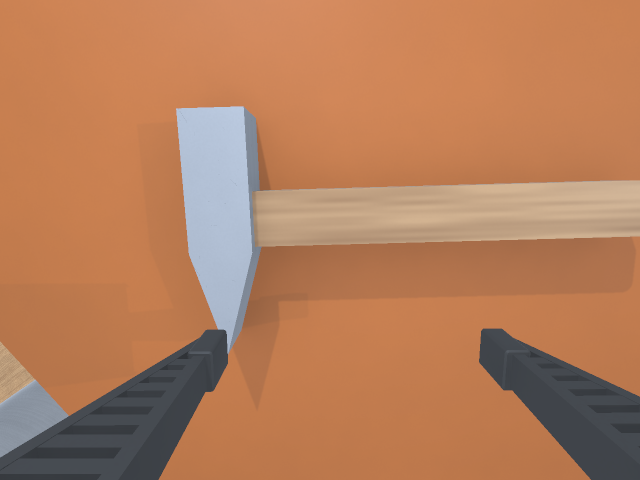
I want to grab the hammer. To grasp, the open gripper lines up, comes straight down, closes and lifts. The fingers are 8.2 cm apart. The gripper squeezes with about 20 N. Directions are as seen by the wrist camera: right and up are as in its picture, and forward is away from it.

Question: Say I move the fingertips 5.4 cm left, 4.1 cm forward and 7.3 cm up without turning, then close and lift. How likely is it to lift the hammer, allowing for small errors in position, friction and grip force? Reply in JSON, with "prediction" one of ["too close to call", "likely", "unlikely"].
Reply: {"prediction": "likely"}

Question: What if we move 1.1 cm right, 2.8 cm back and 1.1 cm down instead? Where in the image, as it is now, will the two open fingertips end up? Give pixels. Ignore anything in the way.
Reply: [242, 424] and [574, 423]

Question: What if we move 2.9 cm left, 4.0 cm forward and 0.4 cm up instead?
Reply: [185, 311] and [373, 310]
